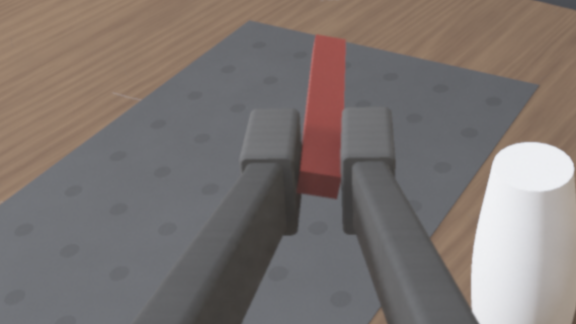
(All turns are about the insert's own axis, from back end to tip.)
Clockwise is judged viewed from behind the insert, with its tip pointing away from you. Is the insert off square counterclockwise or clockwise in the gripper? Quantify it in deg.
12 degrees clockwise
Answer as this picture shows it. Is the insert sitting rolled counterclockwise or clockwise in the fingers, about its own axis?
clockwise
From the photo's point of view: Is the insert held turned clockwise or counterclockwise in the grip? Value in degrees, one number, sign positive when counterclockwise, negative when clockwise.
-12
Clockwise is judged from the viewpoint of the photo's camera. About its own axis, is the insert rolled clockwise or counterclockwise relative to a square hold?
clockwise
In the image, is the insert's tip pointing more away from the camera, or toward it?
away
